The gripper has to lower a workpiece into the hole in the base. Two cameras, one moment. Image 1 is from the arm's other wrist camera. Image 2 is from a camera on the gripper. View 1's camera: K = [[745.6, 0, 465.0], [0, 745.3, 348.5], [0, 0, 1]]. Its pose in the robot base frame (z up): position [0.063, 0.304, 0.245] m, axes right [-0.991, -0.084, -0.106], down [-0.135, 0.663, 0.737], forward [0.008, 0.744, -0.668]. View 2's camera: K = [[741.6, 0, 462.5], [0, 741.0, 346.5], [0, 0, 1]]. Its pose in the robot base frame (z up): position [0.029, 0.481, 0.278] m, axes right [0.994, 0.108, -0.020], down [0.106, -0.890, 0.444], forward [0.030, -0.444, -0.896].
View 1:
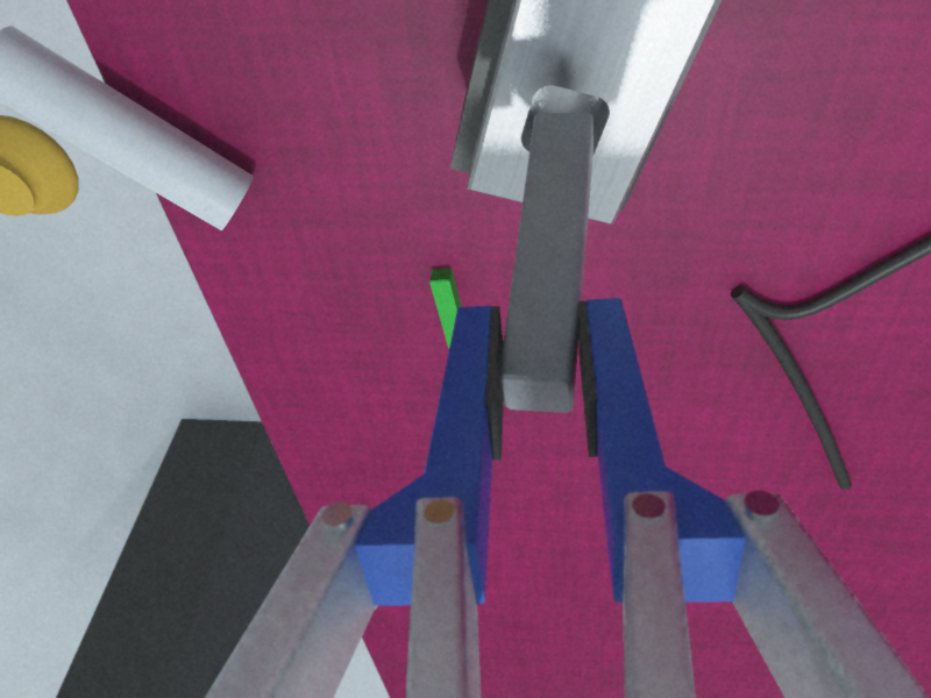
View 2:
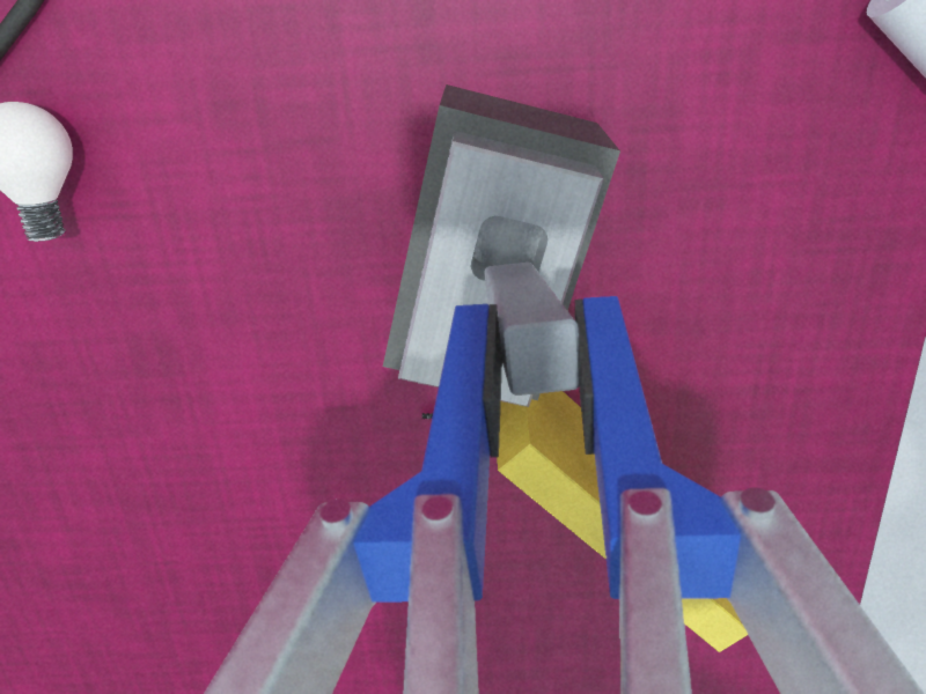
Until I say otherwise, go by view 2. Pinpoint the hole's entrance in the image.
[508, 253]
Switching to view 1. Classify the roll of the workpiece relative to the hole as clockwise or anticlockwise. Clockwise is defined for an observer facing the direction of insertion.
anticlockwise
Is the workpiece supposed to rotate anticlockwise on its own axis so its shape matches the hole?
no
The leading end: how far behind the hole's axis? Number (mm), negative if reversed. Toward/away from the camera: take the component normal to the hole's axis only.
-5.9
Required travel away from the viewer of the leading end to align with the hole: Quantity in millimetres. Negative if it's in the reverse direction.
5.9
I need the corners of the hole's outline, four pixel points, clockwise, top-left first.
[537, 81], [615, 101], [588, 167], [516, 149]
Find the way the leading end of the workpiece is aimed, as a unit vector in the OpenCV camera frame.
[0.14, -0.85, 0.51]
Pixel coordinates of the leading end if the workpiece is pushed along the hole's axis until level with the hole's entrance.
[565, 105]
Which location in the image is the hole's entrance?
[564, 126]
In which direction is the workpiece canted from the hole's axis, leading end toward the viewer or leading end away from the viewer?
toward
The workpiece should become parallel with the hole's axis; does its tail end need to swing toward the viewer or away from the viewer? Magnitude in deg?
11° toward
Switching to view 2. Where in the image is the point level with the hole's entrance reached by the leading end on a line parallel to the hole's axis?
[509, 271]
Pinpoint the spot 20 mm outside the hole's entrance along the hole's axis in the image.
[511, 277]
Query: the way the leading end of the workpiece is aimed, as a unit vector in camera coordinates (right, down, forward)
[-0.02, -0.26, 0.97]
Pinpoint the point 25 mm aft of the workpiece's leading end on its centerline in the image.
[519, 306]
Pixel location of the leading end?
[510, 288]
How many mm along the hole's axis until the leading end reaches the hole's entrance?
13.2 mm
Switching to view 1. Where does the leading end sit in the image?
[564, 133]
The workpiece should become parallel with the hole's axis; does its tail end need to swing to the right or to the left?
right
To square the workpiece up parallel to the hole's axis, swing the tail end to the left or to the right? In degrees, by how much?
3° right
